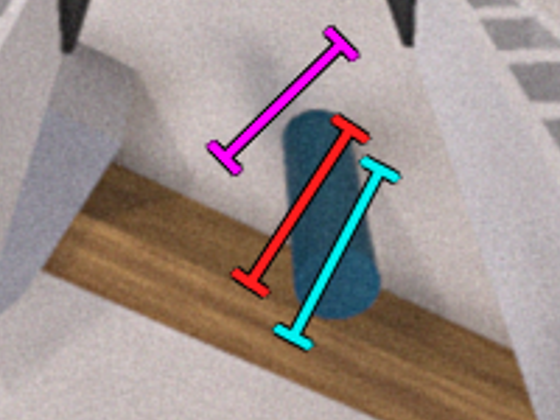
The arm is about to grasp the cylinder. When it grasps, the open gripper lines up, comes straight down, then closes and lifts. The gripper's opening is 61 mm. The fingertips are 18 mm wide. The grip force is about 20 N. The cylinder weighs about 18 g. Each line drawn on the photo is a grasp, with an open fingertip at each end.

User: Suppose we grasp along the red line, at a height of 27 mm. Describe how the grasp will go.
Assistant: It's held firmly, and lifts cleanly.
